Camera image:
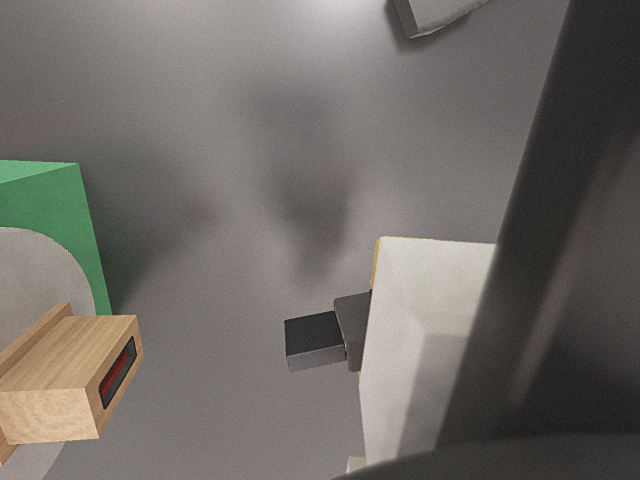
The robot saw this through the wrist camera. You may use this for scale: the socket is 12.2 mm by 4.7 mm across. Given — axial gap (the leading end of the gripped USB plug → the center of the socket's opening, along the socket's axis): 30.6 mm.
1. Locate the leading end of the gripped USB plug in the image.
(286, 344)

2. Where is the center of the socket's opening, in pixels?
(119, 369)

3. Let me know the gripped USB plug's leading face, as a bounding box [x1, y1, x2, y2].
[283, 319, 289, 373]

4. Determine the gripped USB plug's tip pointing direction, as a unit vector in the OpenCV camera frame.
[-0.98, 0.18, -0.09]

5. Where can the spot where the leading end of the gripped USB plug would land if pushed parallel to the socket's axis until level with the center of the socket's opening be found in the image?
(135, 350)

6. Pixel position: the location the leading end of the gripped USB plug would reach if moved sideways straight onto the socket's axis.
(287, 362)

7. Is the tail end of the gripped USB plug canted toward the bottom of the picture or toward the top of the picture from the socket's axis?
Up

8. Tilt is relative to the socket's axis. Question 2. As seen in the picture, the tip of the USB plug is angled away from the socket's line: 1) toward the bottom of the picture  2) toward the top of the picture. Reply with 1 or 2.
1

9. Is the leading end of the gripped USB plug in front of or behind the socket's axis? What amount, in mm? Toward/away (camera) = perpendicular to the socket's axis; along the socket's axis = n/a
5.4 mm behind

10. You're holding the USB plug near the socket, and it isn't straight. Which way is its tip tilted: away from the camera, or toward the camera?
away
